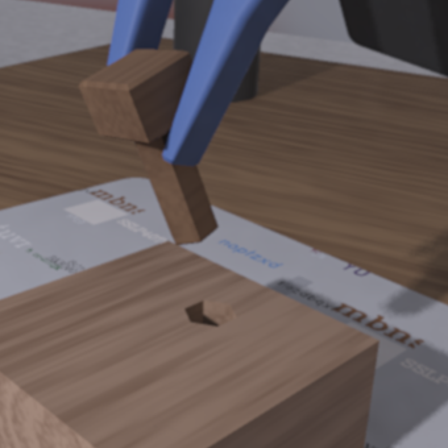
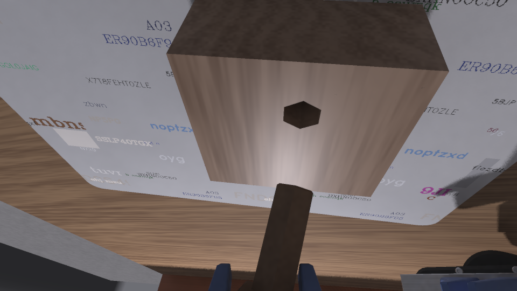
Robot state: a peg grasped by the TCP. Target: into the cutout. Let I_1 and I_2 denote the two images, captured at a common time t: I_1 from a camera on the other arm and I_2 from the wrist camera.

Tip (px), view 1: [195, 232]
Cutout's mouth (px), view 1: [210, 312]
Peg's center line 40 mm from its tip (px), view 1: [144, 97]
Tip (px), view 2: [295, 188]
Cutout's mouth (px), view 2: [301, 115]
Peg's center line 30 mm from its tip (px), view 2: [274, 281]
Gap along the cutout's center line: 27.2 mm
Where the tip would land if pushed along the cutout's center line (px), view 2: [299, 127]
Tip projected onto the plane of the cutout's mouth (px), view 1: [192, 320]
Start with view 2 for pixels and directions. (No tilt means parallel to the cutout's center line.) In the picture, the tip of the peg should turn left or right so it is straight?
left
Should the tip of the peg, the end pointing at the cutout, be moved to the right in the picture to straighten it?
No
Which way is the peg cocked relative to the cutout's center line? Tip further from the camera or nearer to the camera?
Nearer
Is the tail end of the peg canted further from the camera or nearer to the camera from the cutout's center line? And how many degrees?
Further, 19°
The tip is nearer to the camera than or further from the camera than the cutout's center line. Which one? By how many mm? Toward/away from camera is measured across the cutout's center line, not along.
Further, 6.8 mm
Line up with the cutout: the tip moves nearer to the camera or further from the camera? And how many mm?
Nearer, 6.8 mm
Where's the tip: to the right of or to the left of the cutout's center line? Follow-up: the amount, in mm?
Left, 0.6 mm
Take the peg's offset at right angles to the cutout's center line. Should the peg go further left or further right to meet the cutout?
right
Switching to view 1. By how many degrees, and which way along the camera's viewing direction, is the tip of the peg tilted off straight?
8° away from the camera
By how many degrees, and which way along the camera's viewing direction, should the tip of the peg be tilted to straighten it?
8° toward the camera
